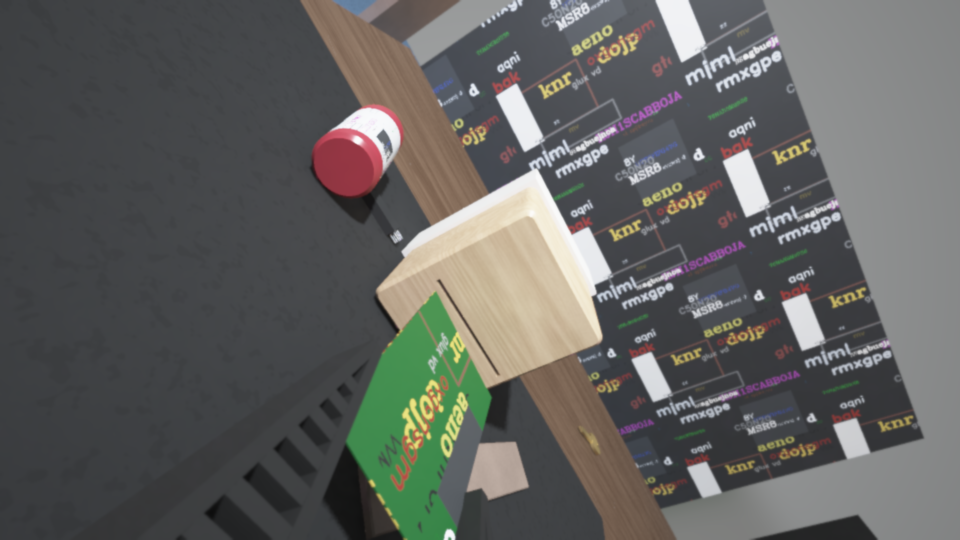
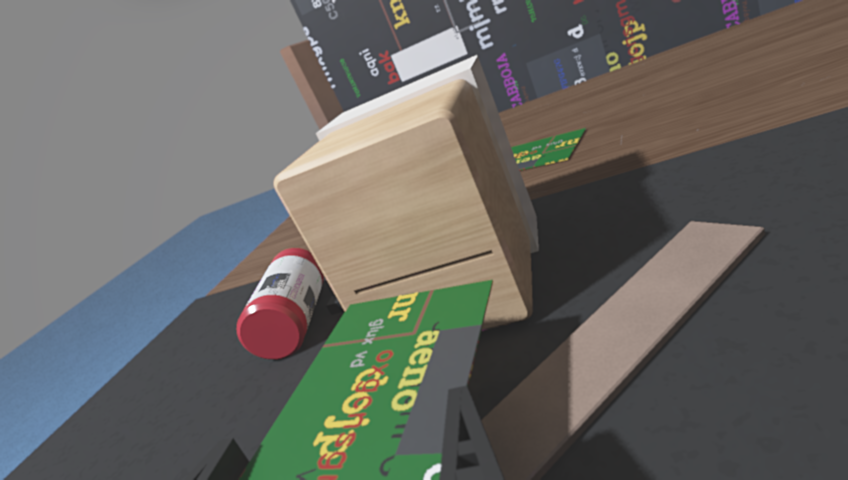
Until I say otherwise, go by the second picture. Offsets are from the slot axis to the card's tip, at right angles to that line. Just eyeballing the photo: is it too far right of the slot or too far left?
It's too far right.
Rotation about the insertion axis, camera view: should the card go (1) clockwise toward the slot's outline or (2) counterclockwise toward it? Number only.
2
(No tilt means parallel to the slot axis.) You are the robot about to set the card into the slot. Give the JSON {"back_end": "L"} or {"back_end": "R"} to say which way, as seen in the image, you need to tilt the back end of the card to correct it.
{"back_end": "R"}
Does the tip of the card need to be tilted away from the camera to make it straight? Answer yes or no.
yes
